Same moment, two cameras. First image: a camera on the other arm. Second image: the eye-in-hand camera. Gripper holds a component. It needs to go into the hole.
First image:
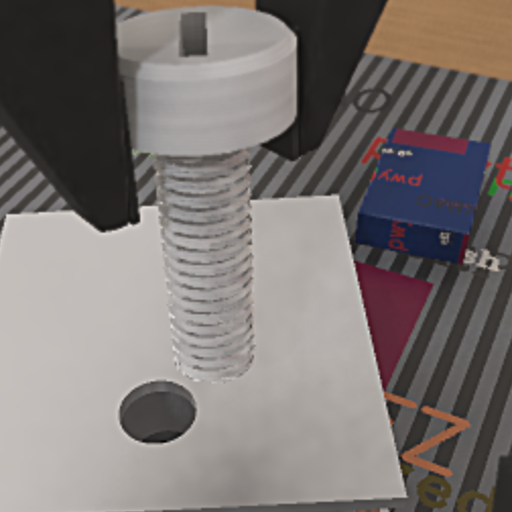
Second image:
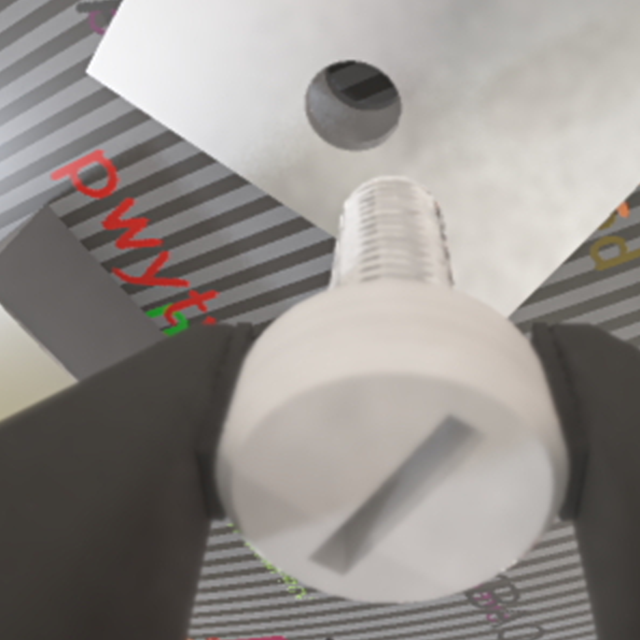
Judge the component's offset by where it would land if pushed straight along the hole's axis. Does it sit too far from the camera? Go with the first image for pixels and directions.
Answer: No.
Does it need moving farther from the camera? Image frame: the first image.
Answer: Yes.
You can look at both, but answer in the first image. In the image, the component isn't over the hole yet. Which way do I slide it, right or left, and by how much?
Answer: Left, 12.9 mm
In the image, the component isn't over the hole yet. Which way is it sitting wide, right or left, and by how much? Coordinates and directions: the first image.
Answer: Right, 12.9 mm
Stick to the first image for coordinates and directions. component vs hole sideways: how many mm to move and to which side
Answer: 12.9 mm, left
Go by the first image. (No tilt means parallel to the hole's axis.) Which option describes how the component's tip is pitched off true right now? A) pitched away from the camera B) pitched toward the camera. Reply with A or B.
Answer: B
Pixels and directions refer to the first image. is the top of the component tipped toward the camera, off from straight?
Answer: no
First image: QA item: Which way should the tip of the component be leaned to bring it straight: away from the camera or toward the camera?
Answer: The tip should be leaned 9.3° away from the camera.
